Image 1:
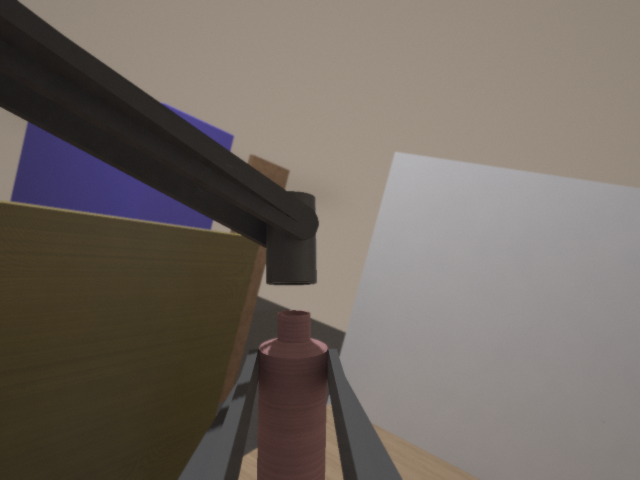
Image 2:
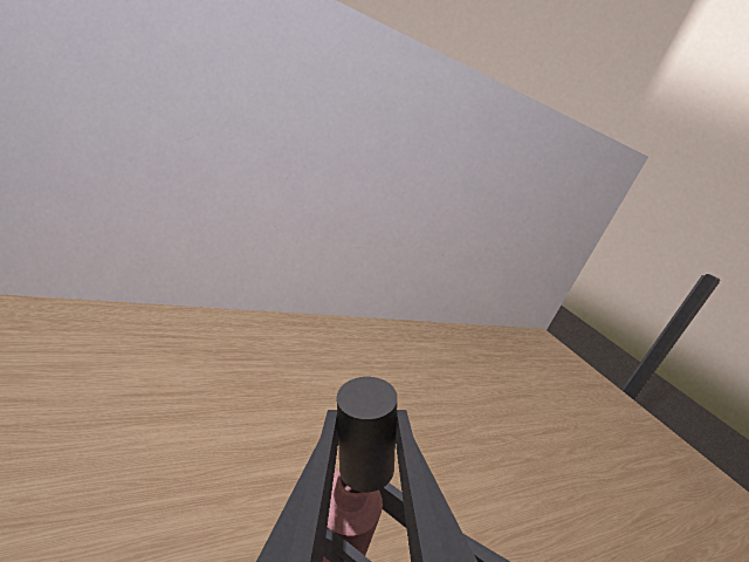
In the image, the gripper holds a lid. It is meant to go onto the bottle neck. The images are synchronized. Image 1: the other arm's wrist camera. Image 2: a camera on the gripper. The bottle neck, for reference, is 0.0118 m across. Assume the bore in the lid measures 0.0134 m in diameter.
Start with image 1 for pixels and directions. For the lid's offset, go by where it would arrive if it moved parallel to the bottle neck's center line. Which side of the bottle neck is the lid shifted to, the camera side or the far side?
The camera side, 3.2 mm.
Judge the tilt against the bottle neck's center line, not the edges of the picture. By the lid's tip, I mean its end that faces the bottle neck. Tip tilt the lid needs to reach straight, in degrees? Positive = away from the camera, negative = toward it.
+12°
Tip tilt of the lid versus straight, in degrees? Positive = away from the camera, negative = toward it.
-12°
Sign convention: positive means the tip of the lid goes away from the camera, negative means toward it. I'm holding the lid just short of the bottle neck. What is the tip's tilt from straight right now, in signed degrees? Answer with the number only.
-12
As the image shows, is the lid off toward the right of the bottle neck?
No
